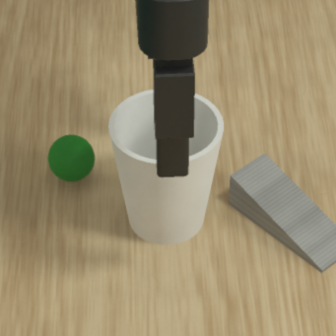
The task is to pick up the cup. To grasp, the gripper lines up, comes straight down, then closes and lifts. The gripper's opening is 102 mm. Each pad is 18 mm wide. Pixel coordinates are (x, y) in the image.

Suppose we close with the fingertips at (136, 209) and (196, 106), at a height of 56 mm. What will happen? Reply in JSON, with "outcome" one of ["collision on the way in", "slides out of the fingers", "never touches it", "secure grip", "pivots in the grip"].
{"outcome": "secure grip"}
